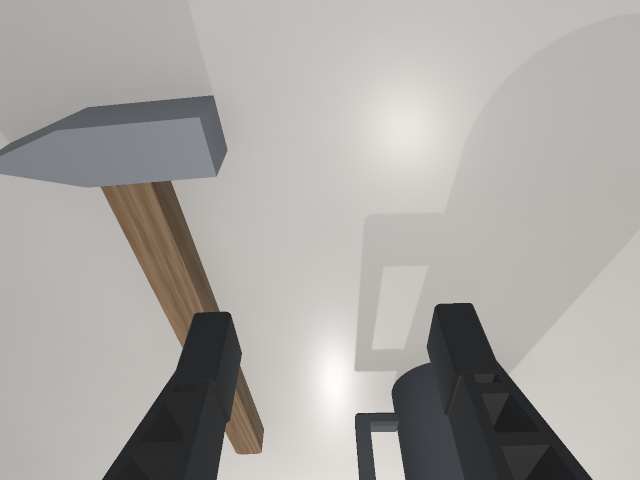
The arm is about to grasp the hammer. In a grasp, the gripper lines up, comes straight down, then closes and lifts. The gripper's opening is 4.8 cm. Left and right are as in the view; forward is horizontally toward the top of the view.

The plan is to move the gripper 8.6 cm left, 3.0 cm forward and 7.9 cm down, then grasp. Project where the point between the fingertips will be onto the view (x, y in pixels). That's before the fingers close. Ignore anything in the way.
[89, 103]

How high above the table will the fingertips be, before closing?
0.8 cm

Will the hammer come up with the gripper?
No
